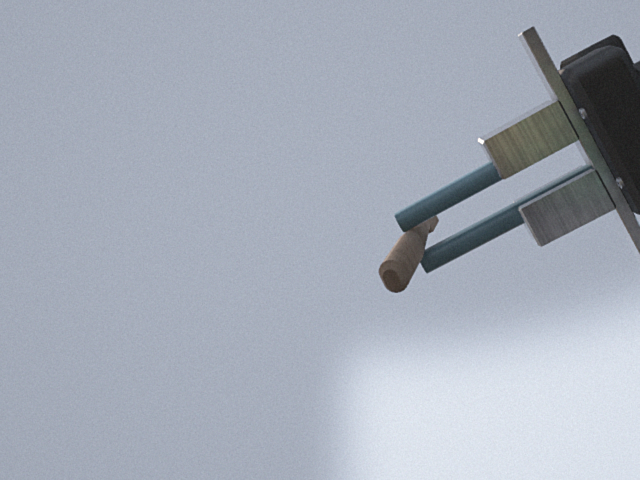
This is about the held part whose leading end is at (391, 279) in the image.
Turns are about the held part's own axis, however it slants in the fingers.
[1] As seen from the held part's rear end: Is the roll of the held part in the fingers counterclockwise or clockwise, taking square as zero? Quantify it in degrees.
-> Counterclockwise, 4°

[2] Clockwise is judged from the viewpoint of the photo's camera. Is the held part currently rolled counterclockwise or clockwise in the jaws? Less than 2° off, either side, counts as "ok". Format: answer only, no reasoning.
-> Clockwise

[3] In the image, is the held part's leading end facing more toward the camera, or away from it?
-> Toward

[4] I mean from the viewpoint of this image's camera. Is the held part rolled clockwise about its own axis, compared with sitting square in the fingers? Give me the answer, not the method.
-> Yes
